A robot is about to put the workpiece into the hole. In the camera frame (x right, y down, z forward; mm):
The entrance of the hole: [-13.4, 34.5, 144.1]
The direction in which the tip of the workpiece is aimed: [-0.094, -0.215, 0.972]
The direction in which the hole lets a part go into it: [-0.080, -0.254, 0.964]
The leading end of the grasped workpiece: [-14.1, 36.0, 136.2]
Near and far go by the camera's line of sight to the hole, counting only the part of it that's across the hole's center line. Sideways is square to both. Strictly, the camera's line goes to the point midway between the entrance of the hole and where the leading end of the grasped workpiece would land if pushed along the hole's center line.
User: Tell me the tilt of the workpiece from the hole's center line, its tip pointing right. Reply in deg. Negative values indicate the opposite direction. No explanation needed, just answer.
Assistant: -0.7

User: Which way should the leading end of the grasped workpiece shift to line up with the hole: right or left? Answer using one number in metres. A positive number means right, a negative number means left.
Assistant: 0.0014

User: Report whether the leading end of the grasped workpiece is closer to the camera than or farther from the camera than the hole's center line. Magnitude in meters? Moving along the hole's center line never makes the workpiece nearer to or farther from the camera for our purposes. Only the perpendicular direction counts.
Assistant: 0.0005 m closer

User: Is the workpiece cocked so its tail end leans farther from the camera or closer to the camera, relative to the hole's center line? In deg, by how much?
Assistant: 2.3 degrees closer
